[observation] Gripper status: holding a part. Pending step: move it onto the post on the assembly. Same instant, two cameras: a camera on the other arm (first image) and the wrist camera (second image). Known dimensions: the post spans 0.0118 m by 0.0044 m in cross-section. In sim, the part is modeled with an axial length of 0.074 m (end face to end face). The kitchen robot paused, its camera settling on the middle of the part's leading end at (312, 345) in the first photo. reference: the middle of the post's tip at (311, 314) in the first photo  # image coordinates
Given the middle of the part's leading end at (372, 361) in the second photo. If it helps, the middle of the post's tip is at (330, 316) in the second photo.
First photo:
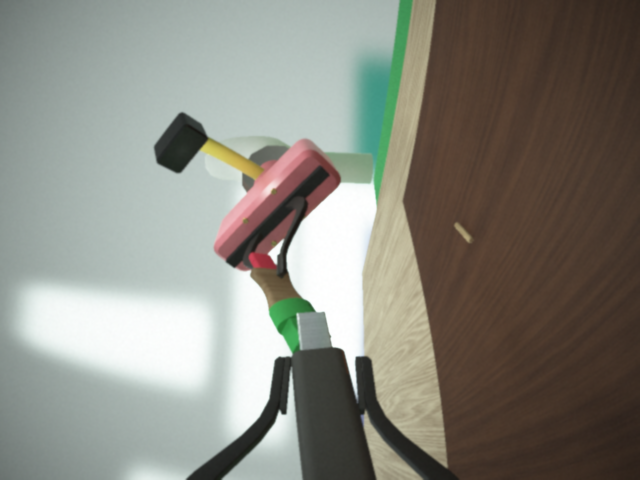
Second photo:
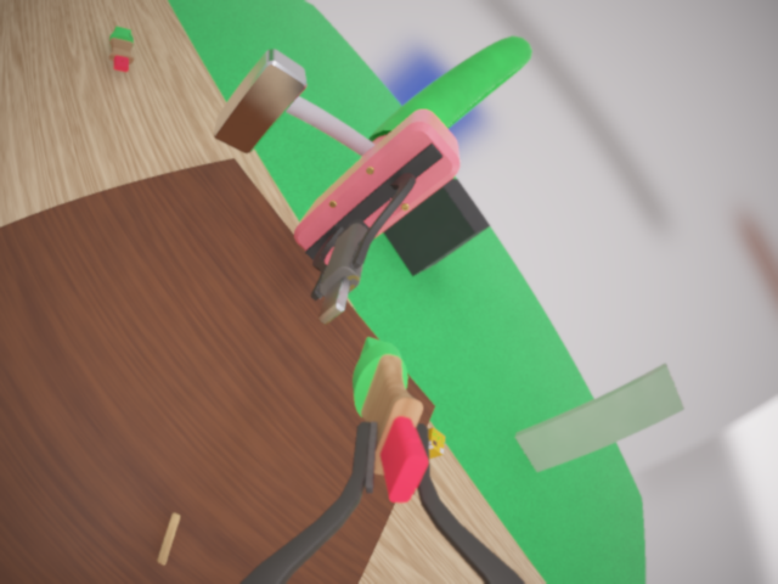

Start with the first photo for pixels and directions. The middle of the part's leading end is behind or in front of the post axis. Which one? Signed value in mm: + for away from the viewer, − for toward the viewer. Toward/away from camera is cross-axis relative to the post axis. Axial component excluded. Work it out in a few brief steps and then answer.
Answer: The first photo: leading end at (312, 345), post at (311, 314)
The second photo: leading end at (372, 361), post at (330, 316)
Let g be the gap along the axis, d the offset away from the first photo's camera, and s the offset to the right in the first photo
s ≈ -1.3 mm
In the first photo it looks -14.9 mm out along the axis: 0.68 g - 0.73 d - 0.01 s = -14.9
In the second photo it looks 13.0 mm out along the axis: 0.59 g + 0.45 d + 0.67 s = 13.0
Solving: g = 4.6 mm, d = 24.7 mm
So: 24.7
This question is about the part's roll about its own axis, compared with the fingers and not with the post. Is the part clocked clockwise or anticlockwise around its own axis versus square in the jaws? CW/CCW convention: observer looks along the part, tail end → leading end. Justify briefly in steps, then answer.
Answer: Across its leading end, its midline runs from (296, 346) to (327, 344)
Square in the fingers, that would run from (299, 342) to (324, 348)
So it's rolled about 18° clockwise
So: clockwise
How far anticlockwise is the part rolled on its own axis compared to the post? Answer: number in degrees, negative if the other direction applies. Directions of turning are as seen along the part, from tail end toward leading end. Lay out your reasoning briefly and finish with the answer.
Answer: Across its leading end, its midline runs from (296, 346) to (327, 344)
Matched to the post, that would run from (294, 352) to (330, 338)
So it's rolled about 27° anticlockwise
So: 27
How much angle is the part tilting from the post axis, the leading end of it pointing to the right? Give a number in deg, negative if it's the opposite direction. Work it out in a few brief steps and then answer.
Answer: Leading end at (312, 345)
50 mm back along its center line: (273, 280)
If it were straight, that would be at (303, 282)
The difference has a component of 28.9 px to the left
At about 1.71 px/mm, that's 28.9 / 1.71 = 16.9 mm
Its tail end leans asin(16.9 / 50) = 20° that way, so its leading end points to the right
So: 20
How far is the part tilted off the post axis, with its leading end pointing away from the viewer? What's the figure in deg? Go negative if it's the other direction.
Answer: 9
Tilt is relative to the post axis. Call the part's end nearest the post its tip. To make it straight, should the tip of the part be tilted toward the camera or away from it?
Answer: The tip should be tilted 9° toward the camera.
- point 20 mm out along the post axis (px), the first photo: (306, 284)
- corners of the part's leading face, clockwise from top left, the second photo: (366, 336), (393, 343), (378, 384), (352, 377)
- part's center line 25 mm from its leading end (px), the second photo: (381, 388)
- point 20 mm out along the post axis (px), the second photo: (321, 349)
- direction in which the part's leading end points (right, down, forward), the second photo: [-0.15, -0.21, 0.97]
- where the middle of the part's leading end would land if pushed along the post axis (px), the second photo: (373, 353)
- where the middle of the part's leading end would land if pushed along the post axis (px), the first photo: (313, 352)
